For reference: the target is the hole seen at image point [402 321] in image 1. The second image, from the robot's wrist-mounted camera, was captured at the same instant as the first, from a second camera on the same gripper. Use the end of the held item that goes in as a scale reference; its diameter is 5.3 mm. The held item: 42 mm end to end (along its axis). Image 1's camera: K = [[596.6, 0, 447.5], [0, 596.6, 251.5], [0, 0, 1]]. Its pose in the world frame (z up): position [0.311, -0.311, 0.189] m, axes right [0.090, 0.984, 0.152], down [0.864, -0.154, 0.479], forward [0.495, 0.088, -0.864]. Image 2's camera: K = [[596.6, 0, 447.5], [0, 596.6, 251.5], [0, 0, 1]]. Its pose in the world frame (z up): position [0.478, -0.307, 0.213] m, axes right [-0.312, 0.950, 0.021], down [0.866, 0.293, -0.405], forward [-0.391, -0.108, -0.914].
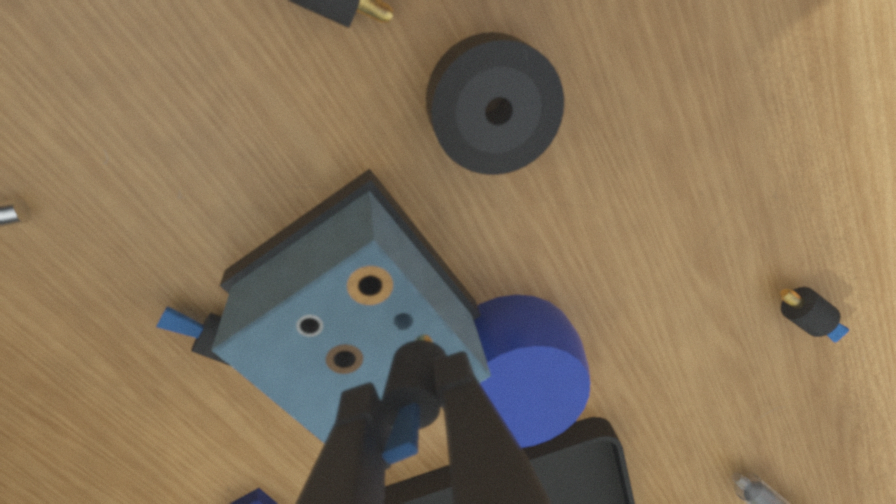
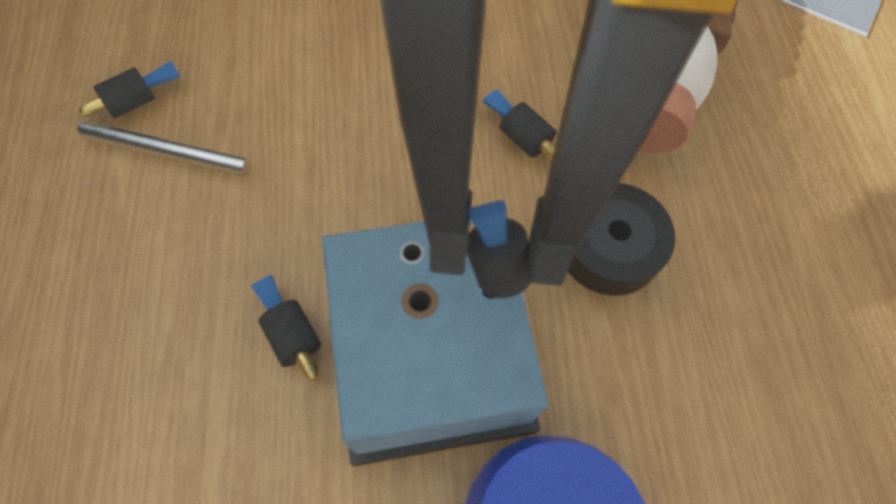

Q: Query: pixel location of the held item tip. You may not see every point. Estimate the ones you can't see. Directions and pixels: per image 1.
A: (424, 339)

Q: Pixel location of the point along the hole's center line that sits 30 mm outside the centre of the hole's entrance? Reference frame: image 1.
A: (413, 391)

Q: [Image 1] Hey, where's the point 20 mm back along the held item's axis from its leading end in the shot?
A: (414, 386)

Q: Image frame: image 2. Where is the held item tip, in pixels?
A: (509, 290)

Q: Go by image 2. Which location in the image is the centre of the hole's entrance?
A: (490, 289)

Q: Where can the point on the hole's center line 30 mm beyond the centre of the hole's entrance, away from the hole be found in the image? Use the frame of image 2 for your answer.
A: (500, 248)

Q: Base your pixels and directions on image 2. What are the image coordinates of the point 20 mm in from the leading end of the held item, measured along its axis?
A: (500, 257)

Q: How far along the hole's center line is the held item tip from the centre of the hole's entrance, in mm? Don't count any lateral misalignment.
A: 7.8 mm

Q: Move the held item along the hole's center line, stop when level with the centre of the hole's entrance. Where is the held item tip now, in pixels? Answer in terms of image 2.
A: (506, 299)

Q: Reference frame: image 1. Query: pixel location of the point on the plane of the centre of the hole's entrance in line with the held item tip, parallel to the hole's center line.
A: (421, 323)

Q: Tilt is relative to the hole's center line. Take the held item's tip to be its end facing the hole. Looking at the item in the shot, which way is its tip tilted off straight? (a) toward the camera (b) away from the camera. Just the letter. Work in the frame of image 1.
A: b

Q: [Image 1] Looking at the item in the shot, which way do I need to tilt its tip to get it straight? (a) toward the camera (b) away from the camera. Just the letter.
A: a

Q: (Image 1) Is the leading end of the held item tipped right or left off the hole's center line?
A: Right

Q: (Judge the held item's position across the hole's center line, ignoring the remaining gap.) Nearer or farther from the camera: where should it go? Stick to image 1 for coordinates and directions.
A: nearer

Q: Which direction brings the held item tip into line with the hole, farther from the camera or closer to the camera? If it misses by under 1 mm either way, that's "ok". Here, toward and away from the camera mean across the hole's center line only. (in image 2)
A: Farther

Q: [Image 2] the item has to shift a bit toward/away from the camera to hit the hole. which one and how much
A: away, 1.7 mm
